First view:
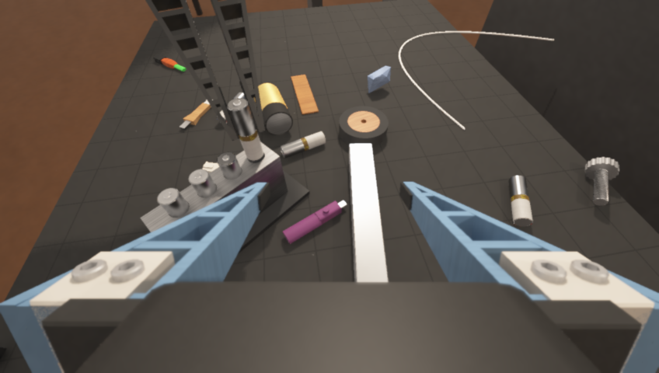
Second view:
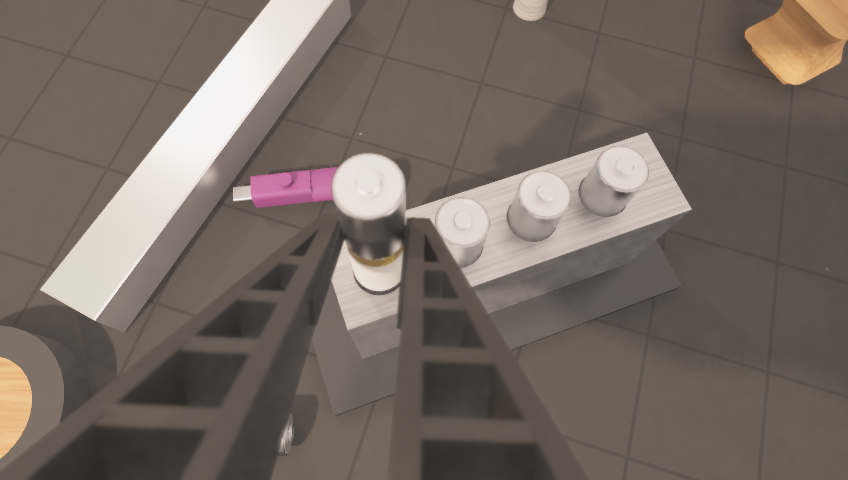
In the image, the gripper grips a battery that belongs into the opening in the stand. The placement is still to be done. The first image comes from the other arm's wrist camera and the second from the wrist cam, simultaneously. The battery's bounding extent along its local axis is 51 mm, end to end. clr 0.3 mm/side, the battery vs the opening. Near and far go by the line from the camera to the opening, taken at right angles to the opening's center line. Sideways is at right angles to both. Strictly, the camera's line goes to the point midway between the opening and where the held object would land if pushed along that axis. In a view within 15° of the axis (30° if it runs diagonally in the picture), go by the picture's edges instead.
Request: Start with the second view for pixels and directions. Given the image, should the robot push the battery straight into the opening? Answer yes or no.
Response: Yes. It's lined up and straight, so guide it straight in.
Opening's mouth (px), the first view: (256, 156)
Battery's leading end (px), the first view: (255, 154)
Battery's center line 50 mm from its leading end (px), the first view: (237, 103)
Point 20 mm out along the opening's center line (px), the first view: (250, 138)
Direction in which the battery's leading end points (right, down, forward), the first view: [0.02, 0.60, 0.80]
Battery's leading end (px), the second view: (379, 266)
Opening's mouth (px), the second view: (379, 269)
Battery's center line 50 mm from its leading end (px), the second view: (368, 184)
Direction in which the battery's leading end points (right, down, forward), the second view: [-0.03, 0.36, 0.93]
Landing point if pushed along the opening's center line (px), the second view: (380, 269)
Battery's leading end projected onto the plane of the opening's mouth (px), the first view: (255, 156)

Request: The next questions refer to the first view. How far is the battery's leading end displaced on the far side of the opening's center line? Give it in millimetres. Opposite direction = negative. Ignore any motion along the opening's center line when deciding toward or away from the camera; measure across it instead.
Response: -0.1

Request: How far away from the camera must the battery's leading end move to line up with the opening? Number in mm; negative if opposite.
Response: 0.1
